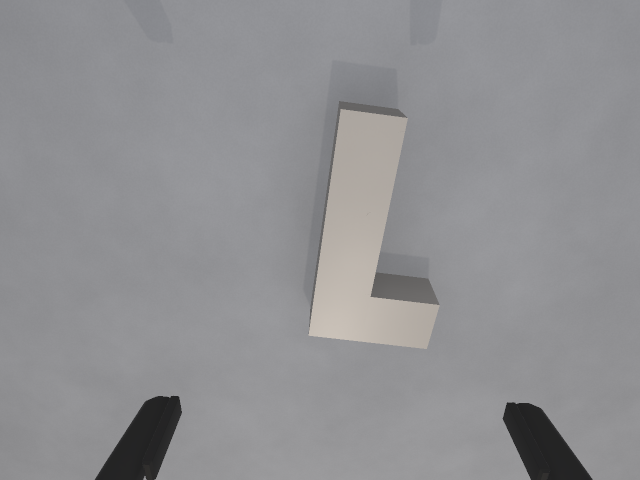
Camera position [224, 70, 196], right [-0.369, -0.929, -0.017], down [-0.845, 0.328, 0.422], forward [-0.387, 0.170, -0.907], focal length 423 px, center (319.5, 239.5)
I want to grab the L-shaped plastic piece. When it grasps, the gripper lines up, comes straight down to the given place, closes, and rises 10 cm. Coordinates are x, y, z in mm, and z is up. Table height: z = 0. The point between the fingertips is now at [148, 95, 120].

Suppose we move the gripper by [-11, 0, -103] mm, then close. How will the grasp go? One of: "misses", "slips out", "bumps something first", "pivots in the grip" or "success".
success

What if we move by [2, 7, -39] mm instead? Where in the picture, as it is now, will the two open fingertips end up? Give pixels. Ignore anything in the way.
[196, 312] and [434, 316]
